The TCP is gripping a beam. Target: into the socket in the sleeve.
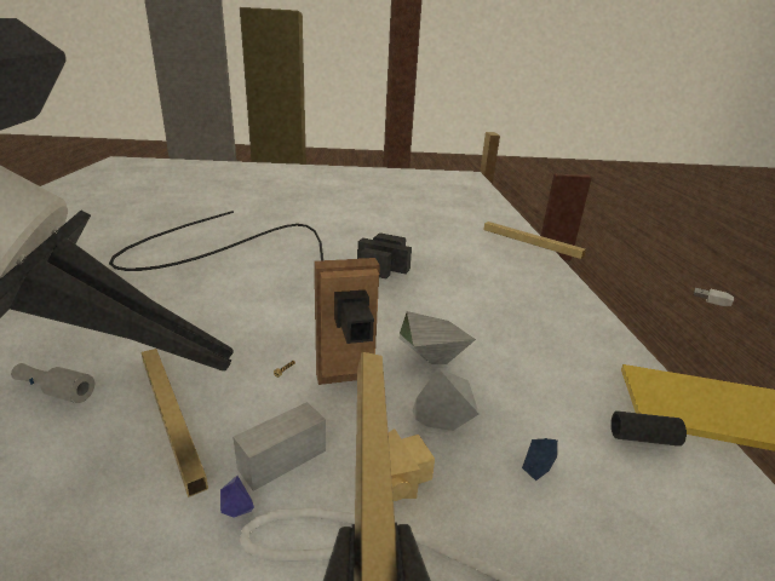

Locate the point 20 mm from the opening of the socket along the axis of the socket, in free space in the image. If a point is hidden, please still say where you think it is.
(368, 351)
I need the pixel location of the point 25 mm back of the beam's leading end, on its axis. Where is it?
(370, 393)
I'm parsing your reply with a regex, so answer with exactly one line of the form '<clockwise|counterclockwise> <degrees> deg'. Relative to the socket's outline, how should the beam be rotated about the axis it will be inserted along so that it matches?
counterclockwise 12 deg
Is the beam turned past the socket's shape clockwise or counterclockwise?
clockwise
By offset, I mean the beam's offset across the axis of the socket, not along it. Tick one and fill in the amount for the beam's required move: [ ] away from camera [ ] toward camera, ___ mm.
Away from camera, 7.1 mm
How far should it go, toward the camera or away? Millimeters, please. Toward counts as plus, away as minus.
-7.1 mm
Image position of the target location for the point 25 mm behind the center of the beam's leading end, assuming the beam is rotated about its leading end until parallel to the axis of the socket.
(383, 396)
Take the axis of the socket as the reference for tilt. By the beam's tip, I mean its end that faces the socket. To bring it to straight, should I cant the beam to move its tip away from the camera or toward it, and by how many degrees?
Tip toward the camera, 9°
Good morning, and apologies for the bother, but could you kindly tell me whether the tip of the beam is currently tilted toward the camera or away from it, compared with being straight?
Away
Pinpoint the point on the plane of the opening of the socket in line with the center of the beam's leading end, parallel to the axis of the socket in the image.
(354, 322)
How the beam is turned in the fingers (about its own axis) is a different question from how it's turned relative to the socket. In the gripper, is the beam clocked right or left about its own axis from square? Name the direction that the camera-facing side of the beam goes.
right
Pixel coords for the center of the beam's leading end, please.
(369, 362)
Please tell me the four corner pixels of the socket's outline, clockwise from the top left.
(350, 323), (370, 322), (369, 339), (350, 340)
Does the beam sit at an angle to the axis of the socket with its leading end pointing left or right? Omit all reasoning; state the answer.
right
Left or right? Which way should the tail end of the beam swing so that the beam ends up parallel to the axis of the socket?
right
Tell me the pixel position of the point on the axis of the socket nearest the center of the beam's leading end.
(376, 372)
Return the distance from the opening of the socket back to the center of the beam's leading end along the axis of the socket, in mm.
37.8
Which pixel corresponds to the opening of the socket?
(360, 331)
